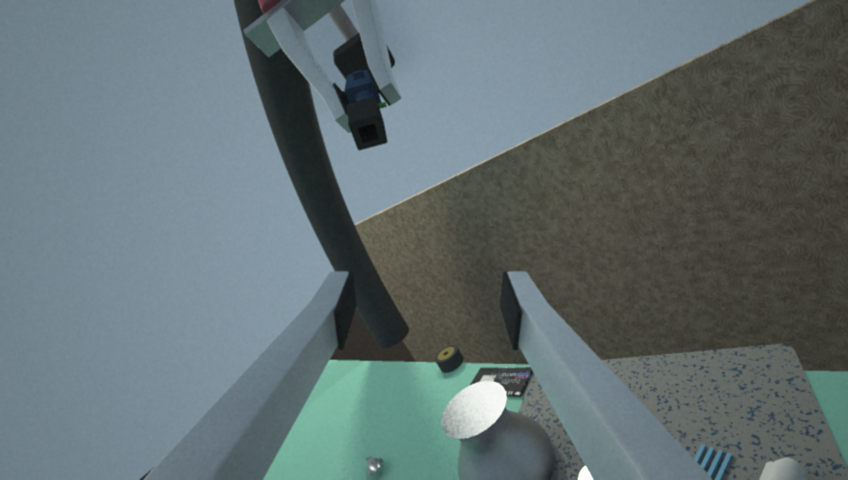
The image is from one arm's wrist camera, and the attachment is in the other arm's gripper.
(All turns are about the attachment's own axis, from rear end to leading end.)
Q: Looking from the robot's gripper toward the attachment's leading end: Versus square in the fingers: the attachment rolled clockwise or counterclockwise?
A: Counterclockwise

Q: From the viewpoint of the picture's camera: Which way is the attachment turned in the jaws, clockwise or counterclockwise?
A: Clockwise
